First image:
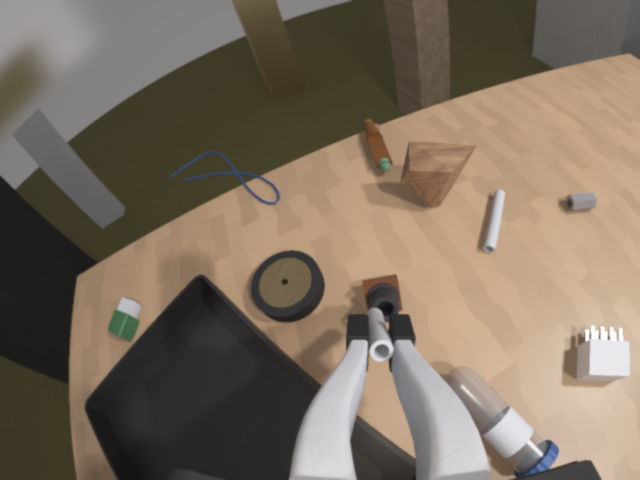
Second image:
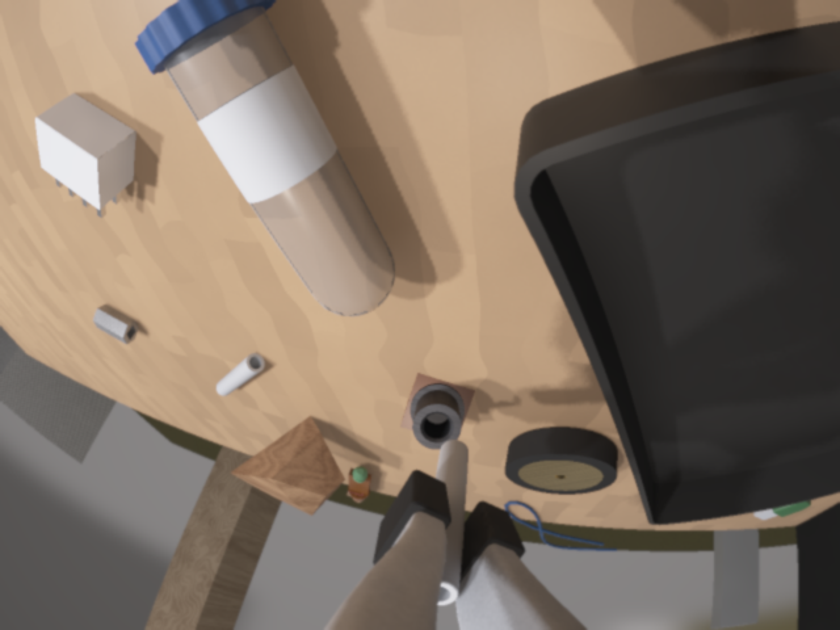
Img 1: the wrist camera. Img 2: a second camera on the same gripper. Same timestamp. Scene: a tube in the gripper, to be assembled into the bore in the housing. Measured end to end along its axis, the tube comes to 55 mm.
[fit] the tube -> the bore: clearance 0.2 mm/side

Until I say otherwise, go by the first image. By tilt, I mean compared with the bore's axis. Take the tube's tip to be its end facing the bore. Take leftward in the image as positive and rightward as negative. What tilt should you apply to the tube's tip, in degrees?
-2°

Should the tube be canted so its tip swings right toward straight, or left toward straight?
Right

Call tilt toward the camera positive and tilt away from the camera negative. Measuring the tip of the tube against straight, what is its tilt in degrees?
-10°

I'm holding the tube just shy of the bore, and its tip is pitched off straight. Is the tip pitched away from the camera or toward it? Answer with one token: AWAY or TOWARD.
AWAY

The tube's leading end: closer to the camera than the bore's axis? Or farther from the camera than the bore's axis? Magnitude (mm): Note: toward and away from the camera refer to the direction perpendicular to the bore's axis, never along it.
2.2 mm closer

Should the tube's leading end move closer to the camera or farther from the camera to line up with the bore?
farther
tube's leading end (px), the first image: (374, 315)
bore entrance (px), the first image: (385, 310)
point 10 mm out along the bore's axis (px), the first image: (386, 317)
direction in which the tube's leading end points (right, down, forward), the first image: [0.12, 0.00, 0.99]
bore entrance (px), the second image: (436, 427)
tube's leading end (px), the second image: (454, 451)
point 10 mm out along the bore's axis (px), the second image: (436, 439)
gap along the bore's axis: 10.3 mm
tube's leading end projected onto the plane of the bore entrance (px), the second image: (453, 439)
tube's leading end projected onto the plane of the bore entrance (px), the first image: (373, 308)

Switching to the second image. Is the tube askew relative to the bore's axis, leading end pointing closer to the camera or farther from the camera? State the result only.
closer
